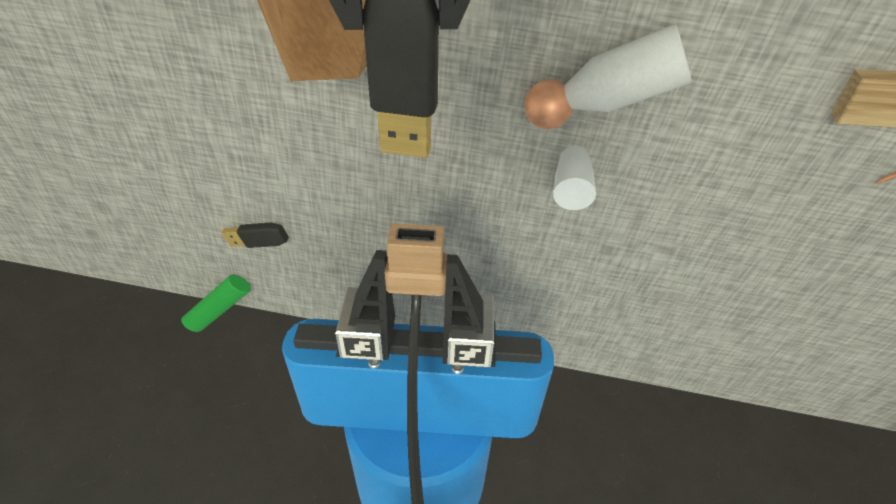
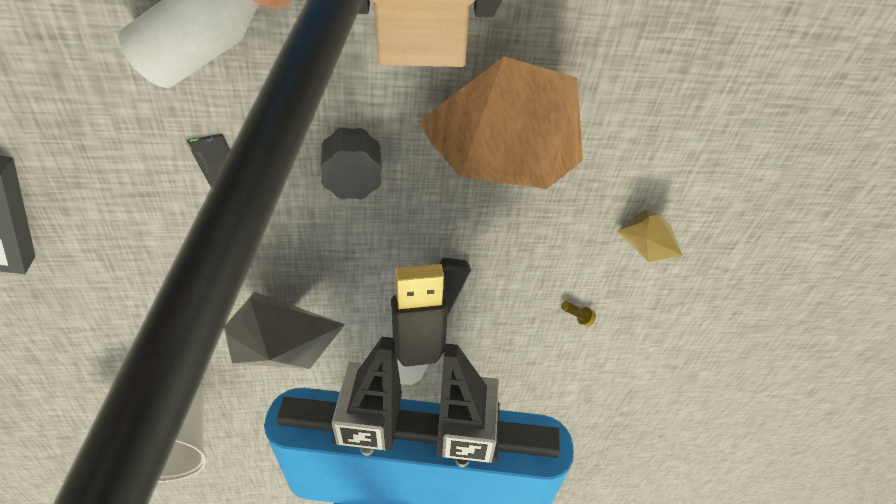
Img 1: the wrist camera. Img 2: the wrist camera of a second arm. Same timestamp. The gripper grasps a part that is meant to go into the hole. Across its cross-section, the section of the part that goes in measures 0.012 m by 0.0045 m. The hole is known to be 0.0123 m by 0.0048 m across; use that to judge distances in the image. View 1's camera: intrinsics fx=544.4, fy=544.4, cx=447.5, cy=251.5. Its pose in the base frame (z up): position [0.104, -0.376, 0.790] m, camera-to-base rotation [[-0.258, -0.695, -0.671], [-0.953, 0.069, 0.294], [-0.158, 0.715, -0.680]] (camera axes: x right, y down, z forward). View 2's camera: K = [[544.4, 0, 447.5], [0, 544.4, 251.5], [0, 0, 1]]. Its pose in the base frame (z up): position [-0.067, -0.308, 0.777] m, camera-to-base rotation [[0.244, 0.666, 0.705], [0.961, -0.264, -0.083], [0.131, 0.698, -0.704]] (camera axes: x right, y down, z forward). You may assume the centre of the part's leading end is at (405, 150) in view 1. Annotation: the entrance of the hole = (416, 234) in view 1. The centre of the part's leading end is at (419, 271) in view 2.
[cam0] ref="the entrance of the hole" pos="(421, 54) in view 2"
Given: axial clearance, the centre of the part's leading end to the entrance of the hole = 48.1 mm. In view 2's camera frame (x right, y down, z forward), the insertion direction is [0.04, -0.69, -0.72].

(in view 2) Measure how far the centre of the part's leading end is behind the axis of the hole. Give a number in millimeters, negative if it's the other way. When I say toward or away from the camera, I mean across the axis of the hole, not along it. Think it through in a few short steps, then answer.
View 2: tip at (419, 271), hole at (421, 54)
View 1: tip at (405, 150), hole at (416, 234)
Let g be the gap along the axis, d the offset away from view 2's camera, and s the offset to the right in view 2
s ≈ -0.2 mm
In view 2 it looks 52.2 mm out along the axis: 0.9 g - 0.44 d = 52.2
In view 1 it looks 21.1 mm out along the axis: 0.73 g + 0.68 d + 0.08 s = 21.1
Solving: g = 48.0 mm, d = -20.5 mm
Answer: -20.5
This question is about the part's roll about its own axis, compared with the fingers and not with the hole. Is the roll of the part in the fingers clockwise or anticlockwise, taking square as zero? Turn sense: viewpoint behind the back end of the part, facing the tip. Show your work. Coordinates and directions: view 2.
Across its tip, its midline runs from (396, 273) to (442, 269)
Square in the fingers, that would run from (396, 269) to (442, 274)
So it's rolled about 15° clockwise
Answer: clockwise
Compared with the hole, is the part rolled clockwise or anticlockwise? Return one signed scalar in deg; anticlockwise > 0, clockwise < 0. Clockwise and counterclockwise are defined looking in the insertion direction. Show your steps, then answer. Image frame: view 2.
Across its tip, its midline runs from (396, 273) to (442, 269)
Matched to the hole, that would run from (396, 271) to (443, 271)
So it's rolled about 7° clockwise
Answer: -7
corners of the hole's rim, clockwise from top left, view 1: (398, 229), (434, 231), (433, 240), (396, 238)
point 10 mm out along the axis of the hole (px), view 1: (415, 212)
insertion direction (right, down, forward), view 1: [-0.03, 0.71, 0.71]
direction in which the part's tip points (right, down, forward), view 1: [-0.03, 0.71, 0.71]
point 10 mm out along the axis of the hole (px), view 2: (421, 95)
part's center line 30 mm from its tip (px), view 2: (419, 339)
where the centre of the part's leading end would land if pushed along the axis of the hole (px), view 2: (420, 105)
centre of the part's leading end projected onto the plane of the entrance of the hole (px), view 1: (410, 280)
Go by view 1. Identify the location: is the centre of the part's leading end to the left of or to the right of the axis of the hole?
left
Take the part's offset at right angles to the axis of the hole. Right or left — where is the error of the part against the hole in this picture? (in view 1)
Left
